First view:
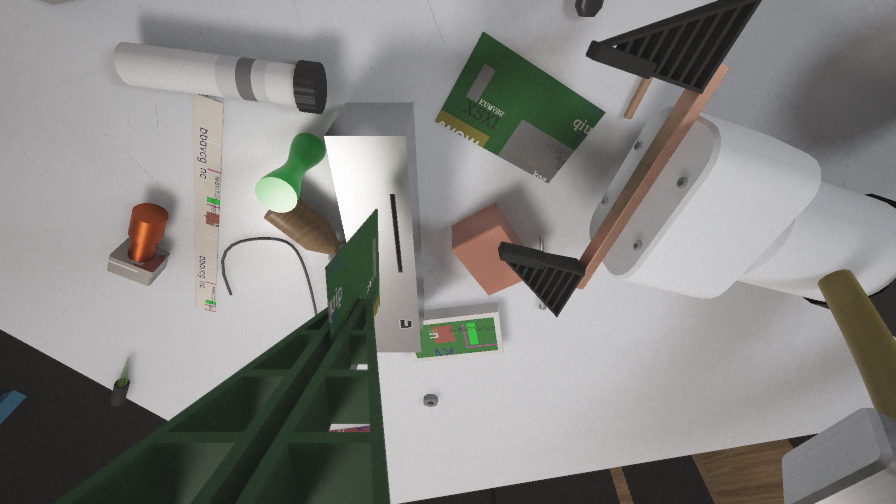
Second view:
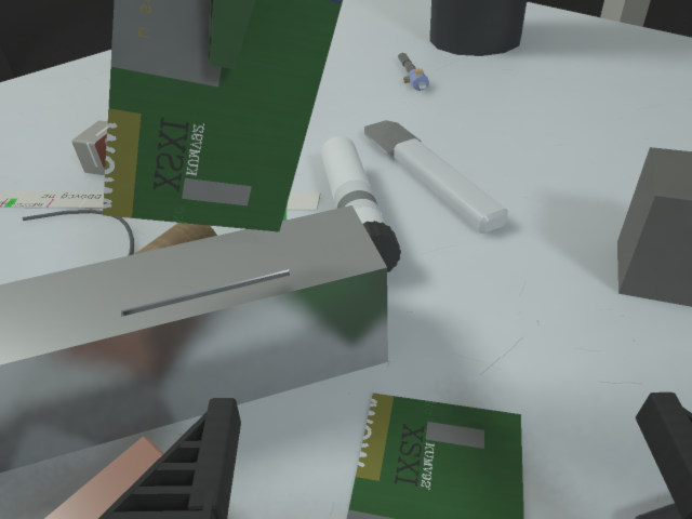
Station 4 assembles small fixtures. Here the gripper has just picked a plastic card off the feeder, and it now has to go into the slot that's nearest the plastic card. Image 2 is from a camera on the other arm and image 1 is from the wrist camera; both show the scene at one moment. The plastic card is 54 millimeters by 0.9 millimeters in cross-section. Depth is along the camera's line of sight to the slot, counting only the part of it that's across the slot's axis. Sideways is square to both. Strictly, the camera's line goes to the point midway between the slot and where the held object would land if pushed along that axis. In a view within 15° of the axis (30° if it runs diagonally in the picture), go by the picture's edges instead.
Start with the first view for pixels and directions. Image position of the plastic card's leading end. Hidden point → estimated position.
(378, 258)
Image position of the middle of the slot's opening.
(396, 236)
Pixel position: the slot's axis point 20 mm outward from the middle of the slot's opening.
(392, 258)
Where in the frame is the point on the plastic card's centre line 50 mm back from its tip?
(357, 299)
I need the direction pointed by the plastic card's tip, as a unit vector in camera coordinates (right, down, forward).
[-0.01, -0.31, 0.95]
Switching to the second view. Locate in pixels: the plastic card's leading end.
(196, 223)
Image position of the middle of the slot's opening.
(208, 292)
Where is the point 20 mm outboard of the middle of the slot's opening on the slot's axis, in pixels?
(193, 245)
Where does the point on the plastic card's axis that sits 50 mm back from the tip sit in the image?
(222, 69)
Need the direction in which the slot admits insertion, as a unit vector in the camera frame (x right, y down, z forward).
[0.06, 0.76, 0.65]
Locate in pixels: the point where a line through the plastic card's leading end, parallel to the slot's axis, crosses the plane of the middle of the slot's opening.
(211, 276)
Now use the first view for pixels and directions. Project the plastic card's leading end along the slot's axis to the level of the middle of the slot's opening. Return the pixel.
(383, 233)
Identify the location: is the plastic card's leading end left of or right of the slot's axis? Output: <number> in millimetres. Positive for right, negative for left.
-7.6
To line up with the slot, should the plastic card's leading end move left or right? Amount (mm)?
Right, 7.6 mm
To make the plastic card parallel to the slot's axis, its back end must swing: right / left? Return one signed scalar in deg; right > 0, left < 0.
+5
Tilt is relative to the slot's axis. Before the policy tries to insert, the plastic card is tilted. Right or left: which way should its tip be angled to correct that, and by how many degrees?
Left, 5 degrees
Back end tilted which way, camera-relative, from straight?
Toward the camera.
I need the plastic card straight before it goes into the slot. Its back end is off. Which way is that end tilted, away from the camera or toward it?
Toward the camera.
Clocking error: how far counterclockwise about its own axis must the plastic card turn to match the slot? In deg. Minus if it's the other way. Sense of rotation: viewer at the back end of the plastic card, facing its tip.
+2
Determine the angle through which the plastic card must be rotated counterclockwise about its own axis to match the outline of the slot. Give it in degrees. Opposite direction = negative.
+2
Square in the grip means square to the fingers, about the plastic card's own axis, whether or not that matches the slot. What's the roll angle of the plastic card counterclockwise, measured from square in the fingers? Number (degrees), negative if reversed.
-2
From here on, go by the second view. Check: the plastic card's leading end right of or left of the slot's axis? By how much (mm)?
Right, 2.6 mm
